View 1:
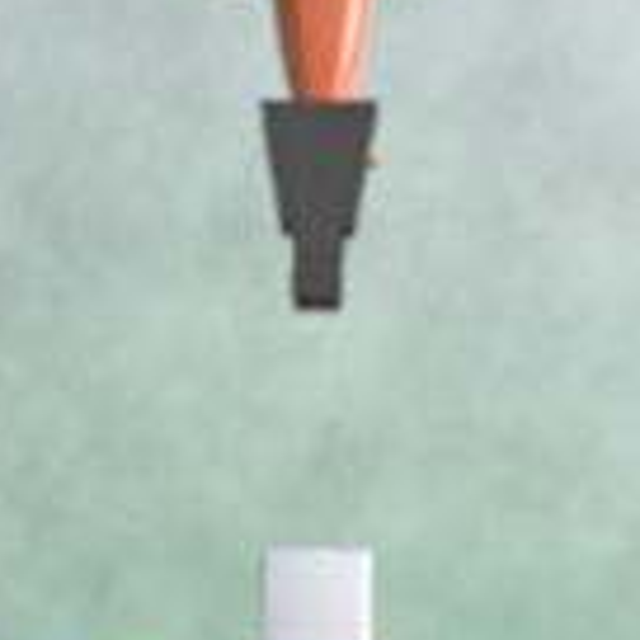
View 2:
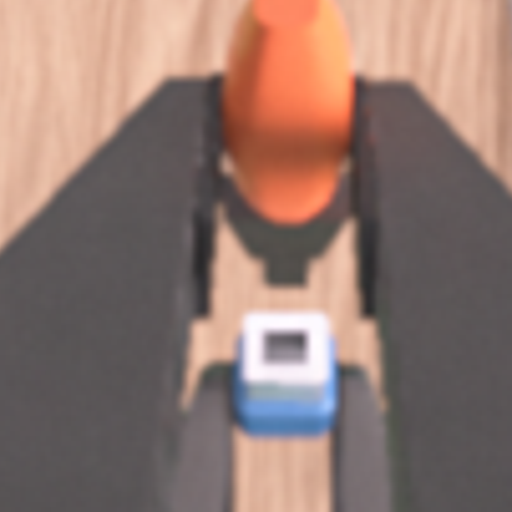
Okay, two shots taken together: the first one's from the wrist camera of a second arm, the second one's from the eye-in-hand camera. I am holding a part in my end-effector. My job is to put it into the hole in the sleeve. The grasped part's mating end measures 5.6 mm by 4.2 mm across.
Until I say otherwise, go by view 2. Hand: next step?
It's lined up and straight, so push it straight in.
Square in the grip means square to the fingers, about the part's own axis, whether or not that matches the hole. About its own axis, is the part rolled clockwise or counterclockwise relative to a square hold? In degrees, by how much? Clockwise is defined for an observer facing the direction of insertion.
Unclear from this view: probably between 7 deg clockwise and 22 deg counterclockwise. I'd look again from closer, or from another side.
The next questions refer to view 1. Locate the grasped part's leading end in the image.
(317, 306)
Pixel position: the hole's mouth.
(316, 562)
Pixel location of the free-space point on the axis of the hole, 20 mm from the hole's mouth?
(319, 375)
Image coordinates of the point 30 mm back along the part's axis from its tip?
(320, 50)
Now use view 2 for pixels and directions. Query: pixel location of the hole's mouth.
(285, 347)
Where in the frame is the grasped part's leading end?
(285, 273)
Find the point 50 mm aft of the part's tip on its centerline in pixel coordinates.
(287, 70)
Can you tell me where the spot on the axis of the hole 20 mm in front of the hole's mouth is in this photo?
(287, 295)
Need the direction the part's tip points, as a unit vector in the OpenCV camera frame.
[-0.02, 0.52, 0.86]
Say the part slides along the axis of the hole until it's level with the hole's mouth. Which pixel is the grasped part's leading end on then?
(283, 347)
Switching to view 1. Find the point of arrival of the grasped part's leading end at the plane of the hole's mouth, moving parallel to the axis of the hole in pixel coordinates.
(312, 562)
